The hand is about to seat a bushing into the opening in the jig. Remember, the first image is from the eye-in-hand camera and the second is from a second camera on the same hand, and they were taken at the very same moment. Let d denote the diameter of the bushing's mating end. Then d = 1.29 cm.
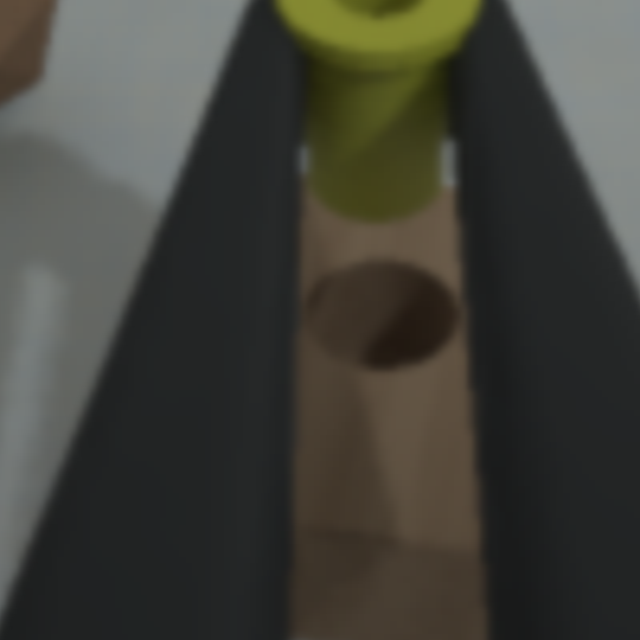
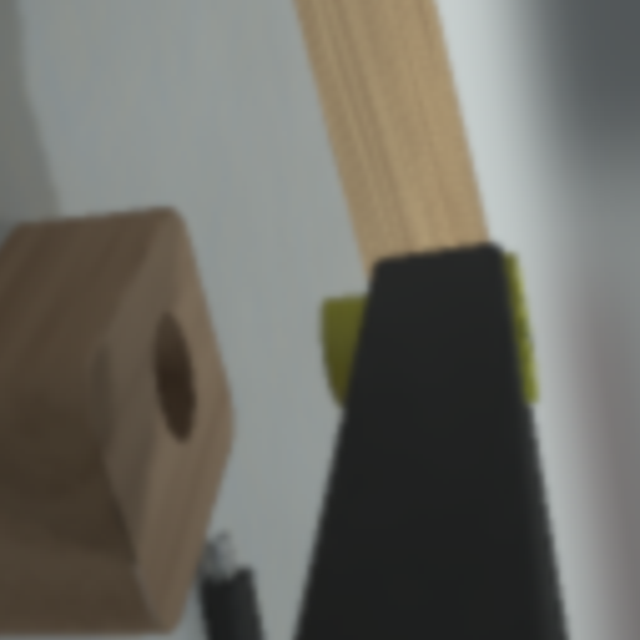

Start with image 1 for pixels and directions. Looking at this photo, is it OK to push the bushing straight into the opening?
Yes. It's lined up and straight, so push it straight in.
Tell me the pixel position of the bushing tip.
[375, 176]
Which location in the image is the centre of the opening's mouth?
[381, 313]
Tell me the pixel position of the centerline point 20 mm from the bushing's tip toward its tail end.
[377, 9]
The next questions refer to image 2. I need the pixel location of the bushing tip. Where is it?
[332, 353]
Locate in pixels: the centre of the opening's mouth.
[175, 378]
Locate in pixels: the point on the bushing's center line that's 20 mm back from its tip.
[507, 329]
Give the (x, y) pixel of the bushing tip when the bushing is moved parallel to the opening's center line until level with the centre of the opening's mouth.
[174, 370]
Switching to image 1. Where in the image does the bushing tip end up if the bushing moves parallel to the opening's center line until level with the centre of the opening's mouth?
[373, 310]
